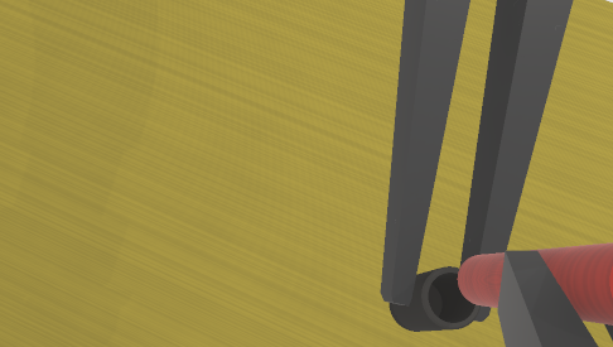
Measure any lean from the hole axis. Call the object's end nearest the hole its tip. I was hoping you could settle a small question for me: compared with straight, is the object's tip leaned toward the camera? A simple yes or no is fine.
No
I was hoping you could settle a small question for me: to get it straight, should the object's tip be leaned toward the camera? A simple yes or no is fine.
Yes
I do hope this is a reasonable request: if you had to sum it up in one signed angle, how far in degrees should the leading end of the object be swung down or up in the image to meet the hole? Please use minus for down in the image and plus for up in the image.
-3.2°
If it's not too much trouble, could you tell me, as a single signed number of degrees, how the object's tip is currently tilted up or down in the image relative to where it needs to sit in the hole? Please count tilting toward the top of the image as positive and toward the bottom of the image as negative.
+3.2°
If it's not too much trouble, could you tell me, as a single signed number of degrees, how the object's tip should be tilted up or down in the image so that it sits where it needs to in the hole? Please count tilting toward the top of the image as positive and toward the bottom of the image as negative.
-3.2°
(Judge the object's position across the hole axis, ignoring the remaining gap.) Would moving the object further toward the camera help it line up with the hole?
Yes
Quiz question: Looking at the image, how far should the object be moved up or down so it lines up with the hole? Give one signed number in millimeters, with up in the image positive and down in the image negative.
-2.2 mm
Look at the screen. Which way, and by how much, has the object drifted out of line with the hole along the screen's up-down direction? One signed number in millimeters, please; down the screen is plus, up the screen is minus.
-2.2 mm
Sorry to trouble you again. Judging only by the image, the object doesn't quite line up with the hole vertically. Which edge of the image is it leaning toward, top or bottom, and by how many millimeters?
Top, 2.2 mm
